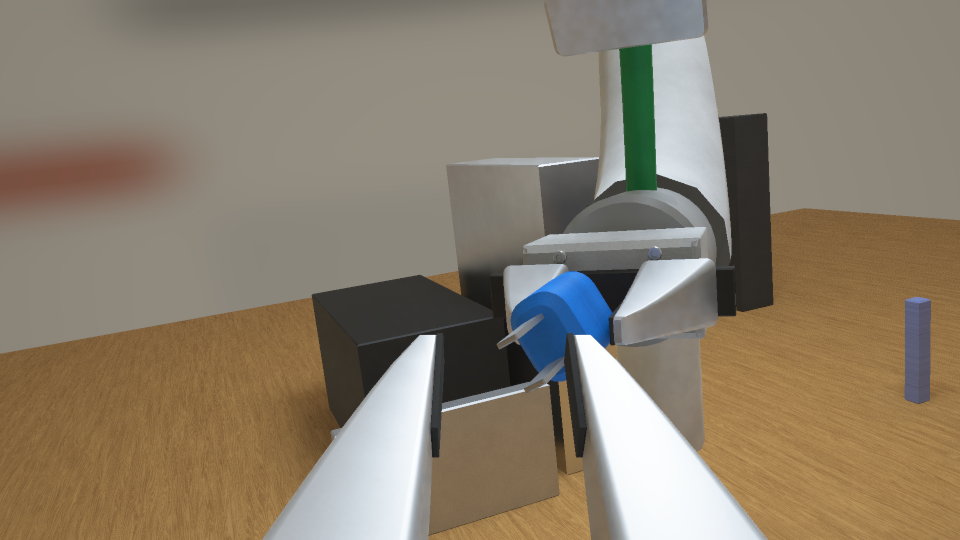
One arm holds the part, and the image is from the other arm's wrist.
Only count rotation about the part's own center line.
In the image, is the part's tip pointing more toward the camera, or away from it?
toward
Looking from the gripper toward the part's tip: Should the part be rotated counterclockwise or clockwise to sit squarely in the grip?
counterclockwise
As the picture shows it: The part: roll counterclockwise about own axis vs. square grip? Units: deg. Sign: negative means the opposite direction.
28
